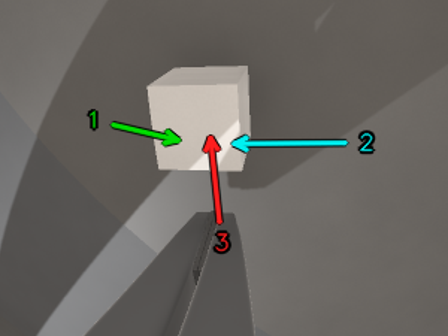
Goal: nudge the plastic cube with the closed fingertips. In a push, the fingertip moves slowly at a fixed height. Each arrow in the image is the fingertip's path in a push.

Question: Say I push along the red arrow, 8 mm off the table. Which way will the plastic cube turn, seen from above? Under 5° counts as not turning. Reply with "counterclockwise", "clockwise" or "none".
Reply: none

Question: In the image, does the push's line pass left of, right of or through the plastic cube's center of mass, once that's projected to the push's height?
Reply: Through it

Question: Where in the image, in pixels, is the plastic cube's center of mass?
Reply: (204, 114)

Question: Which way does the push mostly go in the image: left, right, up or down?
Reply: up

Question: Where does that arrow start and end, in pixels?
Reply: From (219, 222) to (210, 137)
